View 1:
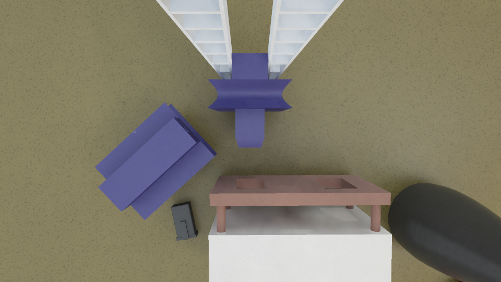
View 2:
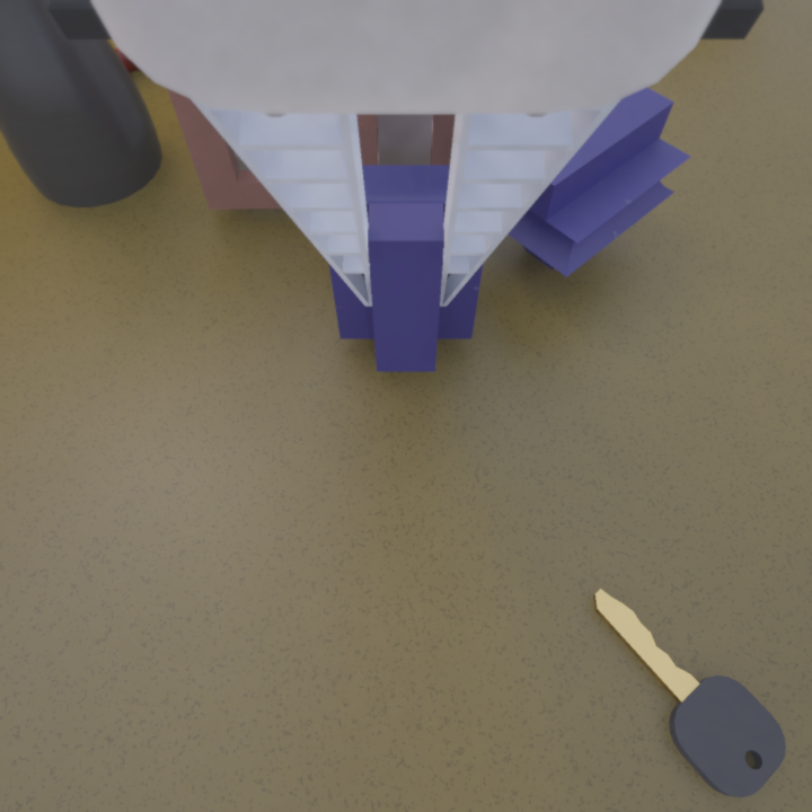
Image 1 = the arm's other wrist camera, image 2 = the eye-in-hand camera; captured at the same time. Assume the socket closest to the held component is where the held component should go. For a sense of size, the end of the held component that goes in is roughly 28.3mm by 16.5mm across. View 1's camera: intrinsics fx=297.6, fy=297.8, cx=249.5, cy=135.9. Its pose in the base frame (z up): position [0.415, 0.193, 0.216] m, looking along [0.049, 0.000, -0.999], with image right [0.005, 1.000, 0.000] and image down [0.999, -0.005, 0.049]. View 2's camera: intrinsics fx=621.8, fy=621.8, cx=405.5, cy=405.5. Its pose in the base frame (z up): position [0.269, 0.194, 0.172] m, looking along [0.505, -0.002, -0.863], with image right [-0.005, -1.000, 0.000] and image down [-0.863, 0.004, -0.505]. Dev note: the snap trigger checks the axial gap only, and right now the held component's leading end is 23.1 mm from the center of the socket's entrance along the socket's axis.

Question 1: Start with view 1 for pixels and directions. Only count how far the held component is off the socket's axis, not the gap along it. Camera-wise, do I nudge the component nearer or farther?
nearer
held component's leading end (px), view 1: (249, 146)
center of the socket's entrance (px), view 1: (250, 183)
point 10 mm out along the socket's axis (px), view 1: (250, 167)
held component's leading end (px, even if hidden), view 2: (406, 194)
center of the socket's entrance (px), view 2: (404, 145)
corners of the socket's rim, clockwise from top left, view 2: (375, 104), (433, 104), (430, 182), (379, 182)
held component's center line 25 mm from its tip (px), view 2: (406, 250)
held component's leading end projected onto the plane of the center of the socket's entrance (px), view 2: (405, 148)
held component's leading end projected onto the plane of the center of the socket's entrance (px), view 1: (250, 183)
